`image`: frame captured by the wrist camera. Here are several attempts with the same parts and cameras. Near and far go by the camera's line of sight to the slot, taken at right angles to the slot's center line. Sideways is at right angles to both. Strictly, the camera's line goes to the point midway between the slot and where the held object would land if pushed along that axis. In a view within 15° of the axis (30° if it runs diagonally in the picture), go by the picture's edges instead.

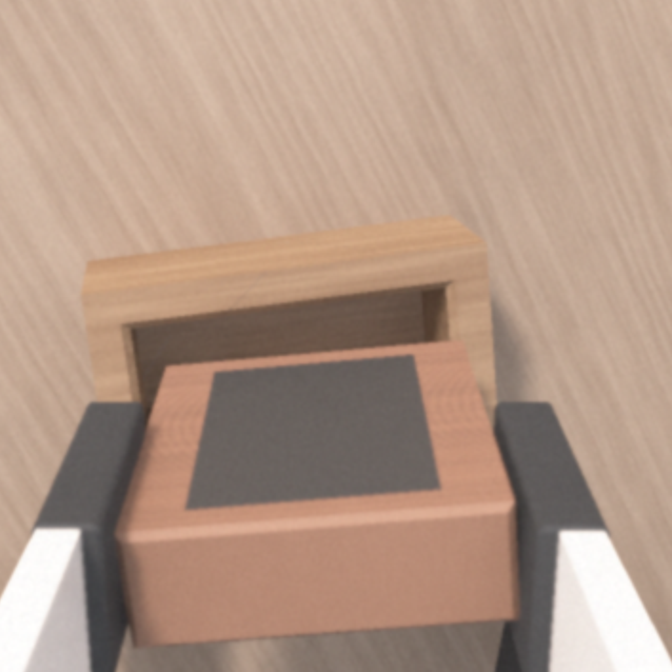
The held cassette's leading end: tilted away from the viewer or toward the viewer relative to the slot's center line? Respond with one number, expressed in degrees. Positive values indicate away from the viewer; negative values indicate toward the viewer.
-1
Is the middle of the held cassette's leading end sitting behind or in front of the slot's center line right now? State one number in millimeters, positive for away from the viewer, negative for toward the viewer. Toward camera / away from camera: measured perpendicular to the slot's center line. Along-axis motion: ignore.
+4
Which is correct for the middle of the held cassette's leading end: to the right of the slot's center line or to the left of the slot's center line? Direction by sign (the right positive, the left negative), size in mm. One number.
+1
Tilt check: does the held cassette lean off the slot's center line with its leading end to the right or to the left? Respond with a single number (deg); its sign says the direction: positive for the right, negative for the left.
+9
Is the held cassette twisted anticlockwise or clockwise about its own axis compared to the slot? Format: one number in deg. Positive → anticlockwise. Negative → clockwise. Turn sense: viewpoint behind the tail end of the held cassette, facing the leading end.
0
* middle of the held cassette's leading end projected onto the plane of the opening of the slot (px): (314, 388)

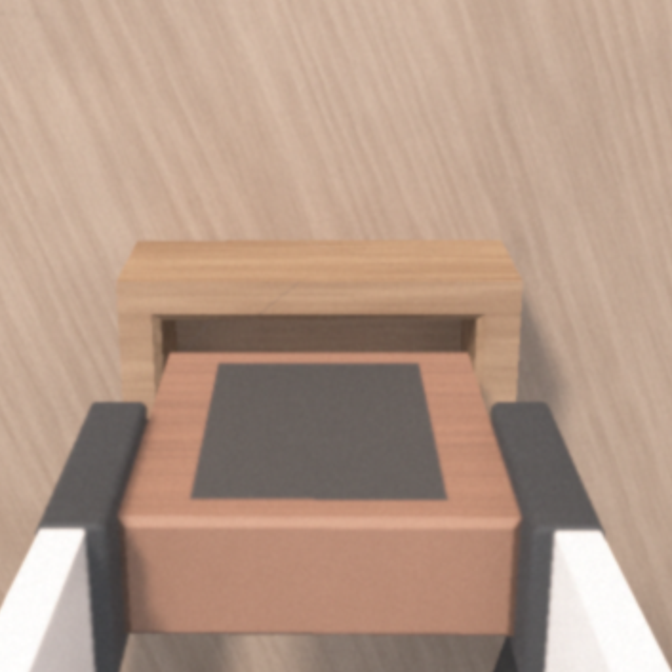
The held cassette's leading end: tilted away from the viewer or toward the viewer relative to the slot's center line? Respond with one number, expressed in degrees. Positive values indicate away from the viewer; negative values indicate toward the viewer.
0
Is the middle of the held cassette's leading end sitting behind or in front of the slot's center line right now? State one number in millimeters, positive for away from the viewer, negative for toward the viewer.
0
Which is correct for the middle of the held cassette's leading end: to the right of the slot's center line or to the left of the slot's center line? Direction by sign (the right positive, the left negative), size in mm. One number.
0
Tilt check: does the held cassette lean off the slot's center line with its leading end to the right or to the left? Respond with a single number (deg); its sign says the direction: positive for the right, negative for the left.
0
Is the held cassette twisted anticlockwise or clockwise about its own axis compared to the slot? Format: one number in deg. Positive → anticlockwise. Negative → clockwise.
0
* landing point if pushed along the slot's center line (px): (318, 381)

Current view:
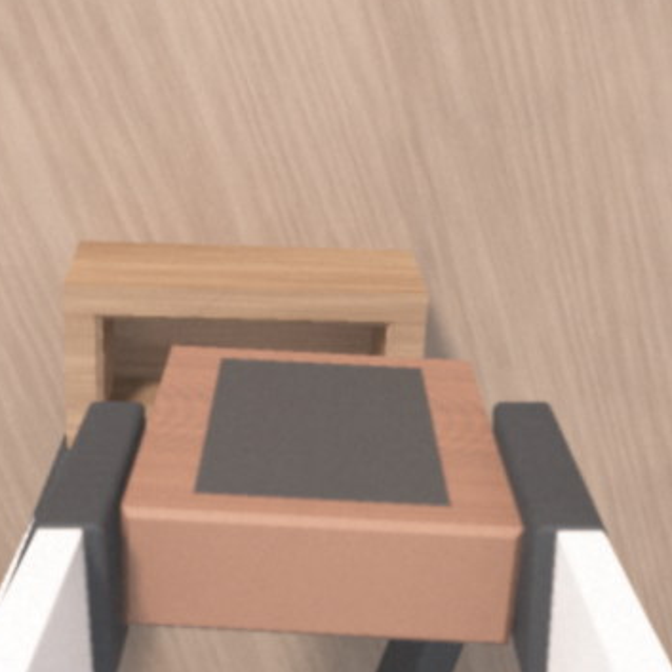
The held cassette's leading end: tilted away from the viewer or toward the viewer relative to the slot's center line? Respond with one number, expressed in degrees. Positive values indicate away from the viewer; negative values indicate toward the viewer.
+3
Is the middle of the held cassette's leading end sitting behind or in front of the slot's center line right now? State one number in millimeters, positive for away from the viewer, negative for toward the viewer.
-8
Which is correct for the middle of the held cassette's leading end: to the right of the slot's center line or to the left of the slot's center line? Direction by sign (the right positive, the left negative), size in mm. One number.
+12
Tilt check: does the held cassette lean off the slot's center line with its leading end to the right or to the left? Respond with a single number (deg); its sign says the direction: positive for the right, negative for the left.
+3
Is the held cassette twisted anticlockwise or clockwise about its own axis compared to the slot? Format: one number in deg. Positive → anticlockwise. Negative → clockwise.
0
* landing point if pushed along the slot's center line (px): (308, 330)
